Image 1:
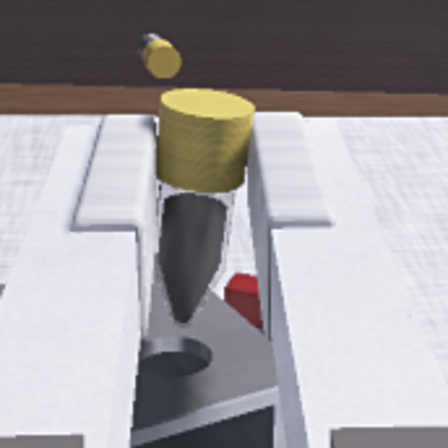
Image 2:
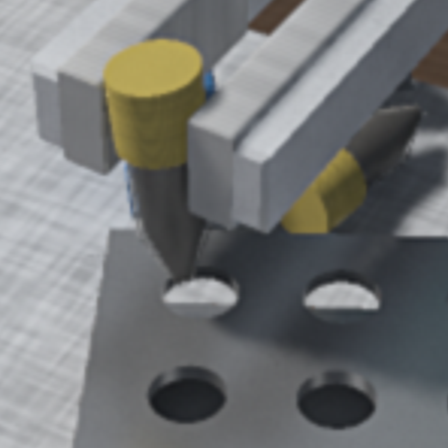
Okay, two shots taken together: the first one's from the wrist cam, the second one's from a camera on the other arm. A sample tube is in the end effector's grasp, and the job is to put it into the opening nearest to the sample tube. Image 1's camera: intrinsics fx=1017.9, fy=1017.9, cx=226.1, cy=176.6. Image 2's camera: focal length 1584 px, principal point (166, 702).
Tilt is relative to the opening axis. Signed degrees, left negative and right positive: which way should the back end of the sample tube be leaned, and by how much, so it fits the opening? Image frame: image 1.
-5°

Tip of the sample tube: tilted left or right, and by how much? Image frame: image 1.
Left by 5°

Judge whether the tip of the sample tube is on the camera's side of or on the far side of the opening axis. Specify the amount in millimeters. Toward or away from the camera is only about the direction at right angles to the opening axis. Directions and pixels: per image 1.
3 mm to the far side

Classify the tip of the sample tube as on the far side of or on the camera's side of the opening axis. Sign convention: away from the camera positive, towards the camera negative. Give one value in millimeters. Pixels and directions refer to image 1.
3
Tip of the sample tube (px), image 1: (181, 323)
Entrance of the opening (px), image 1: (174, 355)
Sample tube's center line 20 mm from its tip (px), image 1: (194, 214)
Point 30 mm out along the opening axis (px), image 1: (175, 188)
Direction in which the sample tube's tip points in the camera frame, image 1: [-0.12, 0.93, 0.35]
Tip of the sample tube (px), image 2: (182, 281)
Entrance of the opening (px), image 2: (199, 291)
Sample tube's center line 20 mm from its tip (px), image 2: (168, 177)
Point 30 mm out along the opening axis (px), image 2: (194, 141)
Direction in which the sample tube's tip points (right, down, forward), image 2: [0.12, 0.60, 0.79]
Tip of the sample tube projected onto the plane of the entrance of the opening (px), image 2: (183, 301)
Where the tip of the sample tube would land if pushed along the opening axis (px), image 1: (181, 346)
